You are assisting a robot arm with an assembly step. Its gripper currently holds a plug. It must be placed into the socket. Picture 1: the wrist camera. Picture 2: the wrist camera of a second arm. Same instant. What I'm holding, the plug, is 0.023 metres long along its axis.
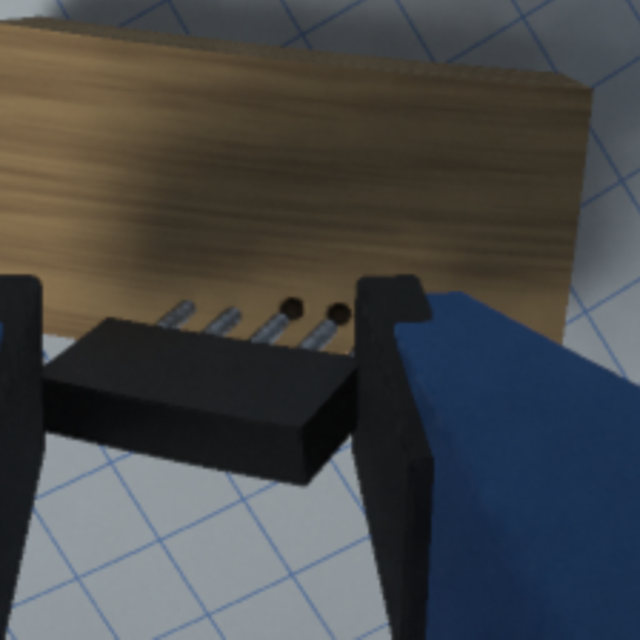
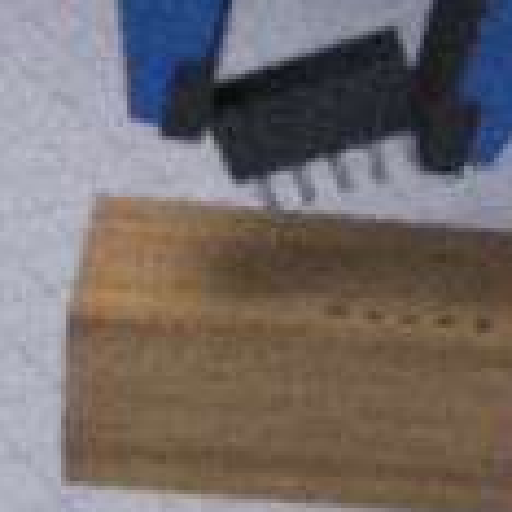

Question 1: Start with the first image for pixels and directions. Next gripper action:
Swing the plug's rear end 23 degrees right and 15 degrees up in the image, pivoting on its leading end. Turn it 7 degrees clockwise, as seen from its rear end. Move the plug 10.5 mm right and 3.7 mm down in the image. Then guide it straight in.

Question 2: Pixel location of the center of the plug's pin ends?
(279, 322)

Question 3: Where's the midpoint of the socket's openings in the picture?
(386, 319)

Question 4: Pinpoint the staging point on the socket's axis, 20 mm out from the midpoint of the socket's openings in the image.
(388, 362)

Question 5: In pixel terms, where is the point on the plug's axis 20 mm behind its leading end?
(177, 418)

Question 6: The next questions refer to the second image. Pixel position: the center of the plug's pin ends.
(347, 189)

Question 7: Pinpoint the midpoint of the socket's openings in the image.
(411, 317)

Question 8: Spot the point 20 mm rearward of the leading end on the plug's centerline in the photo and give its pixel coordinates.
(305, 85)

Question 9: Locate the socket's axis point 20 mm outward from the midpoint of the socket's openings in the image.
(429, 191)

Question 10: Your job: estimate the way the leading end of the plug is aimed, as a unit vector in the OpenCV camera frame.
[0.27, 0.63, 0.73]

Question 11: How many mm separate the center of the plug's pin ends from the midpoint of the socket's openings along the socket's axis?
17.9 mm

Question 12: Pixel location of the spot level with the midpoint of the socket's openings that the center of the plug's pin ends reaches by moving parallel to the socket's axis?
(333, 301)

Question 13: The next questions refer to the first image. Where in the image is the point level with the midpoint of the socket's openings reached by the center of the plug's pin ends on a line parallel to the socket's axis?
(288, 287)
